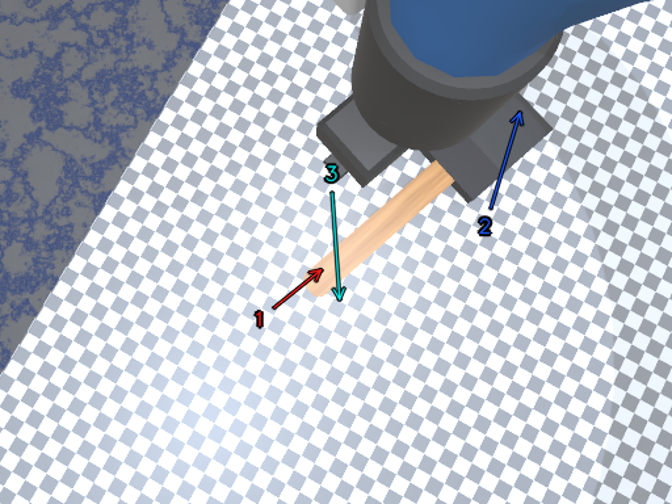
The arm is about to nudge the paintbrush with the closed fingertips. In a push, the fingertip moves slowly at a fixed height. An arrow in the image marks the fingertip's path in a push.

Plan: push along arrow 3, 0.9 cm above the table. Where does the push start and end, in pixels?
From (332, 192) to (339, 299)

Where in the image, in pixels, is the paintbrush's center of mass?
(442, 172)

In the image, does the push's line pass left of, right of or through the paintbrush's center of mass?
Left of it

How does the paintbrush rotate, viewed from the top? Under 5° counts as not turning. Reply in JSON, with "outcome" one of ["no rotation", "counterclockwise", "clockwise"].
{"outcome": "counterclockwise"}
